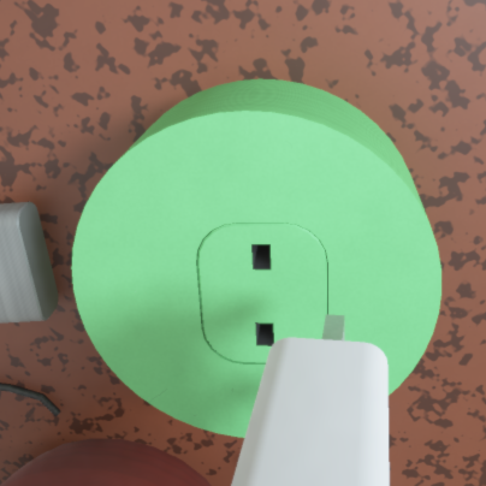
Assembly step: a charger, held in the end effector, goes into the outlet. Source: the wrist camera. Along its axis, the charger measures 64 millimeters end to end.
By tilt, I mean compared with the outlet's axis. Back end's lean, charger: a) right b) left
b
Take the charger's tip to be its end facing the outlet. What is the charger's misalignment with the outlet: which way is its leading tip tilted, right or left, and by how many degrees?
Right, 5 degrees
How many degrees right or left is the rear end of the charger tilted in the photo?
5° left.
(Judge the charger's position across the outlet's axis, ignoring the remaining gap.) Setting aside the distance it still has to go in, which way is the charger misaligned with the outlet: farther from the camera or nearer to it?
Farther
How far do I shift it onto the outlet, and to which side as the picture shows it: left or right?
17.8 mm to the left
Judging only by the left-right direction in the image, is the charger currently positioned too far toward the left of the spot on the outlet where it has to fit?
No
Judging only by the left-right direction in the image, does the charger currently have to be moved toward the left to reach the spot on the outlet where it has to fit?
Yes
